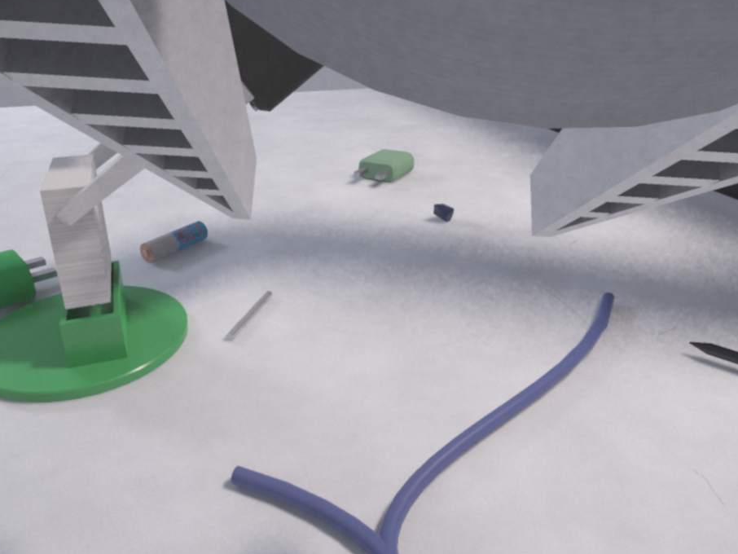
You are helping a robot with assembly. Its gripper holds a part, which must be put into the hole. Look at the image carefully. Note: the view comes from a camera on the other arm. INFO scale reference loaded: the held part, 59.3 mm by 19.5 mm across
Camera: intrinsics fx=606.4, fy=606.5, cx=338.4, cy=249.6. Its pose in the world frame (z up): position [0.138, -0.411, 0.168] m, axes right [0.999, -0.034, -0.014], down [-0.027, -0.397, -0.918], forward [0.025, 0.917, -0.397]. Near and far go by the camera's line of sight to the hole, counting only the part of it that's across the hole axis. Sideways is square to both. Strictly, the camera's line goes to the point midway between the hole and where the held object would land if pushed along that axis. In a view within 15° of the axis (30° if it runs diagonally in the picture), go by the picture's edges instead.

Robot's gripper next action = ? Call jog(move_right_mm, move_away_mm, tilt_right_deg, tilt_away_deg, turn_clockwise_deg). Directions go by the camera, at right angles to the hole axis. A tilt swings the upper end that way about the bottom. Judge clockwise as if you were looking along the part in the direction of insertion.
jog(-0.1, 0.1, 0, 0, 0)

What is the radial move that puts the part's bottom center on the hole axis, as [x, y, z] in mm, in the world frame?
[-0.1, 0.0, 0.0]

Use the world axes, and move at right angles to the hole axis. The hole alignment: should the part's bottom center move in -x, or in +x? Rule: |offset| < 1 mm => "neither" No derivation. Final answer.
neither
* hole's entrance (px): [92, 288]
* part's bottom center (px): [90, 279]
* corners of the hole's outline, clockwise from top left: [73, 268], [113, 262], [113, 312], [65, 320]
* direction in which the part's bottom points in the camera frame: [0.02, 0.92, 0.39]
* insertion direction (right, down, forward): [0.01, 0.92, 0.40]
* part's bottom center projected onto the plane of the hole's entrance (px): [92, 288]
